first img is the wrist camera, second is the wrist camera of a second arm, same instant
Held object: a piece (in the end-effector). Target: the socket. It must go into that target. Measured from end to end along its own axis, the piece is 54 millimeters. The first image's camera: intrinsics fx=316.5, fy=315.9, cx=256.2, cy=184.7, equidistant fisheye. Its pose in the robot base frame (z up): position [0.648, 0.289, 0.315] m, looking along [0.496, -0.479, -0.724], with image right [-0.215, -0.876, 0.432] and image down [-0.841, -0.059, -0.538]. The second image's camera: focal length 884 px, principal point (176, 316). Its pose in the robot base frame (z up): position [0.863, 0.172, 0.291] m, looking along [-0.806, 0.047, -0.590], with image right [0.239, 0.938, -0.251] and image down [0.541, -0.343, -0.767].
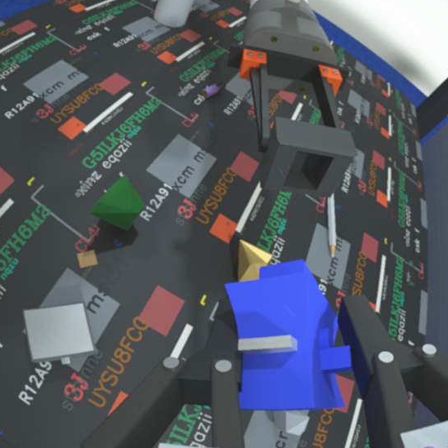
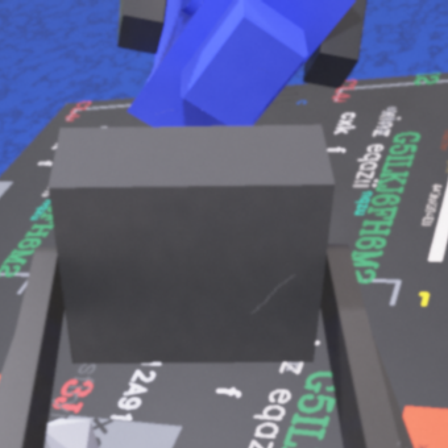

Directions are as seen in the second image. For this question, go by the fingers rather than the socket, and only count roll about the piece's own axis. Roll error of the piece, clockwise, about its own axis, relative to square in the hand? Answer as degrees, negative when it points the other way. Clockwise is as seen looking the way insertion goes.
-23

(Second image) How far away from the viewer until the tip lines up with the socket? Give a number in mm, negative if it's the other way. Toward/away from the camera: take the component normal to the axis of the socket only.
-4.8

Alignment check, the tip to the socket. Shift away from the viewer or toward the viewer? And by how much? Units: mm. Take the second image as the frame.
4.8 mm toward

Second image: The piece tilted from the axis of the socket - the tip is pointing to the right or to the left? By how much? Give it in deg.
1° left

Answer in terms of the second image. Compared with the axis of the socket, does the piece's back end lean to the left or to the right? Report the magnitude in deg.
1° right

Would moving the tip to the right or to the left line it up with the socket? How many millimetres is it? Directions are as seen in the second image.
11.5 mm left

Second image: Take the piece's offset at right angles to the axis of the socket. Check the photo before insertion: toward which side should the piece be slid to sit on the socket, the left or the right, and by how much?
The left, 11.5 mm

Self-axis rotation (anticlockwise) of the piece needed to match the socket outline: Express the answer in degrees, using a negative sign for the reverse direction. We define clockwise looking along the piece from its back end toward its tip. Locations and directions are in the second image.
-35
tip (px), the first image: (290, 275)
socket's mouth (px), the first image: (307, 172)
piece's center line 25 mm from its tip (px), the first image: (292, 333)
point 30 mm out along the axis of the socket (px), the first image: (314, 219)
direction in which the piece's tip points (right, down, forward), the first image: [0.02, -0.75, 0.66]
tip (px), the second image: (242, 78)
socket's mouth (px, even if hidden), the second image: (192, 209)
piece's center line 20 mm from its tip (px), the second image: (240, 39)
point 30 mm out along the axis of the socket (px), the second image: (191, 122)
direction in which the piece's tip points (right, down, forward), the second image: [-0.03, 0.67, -0.74]
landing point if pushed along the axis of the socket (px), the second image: (258, 227)
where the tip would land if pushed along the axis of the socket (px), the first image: (283, 174)
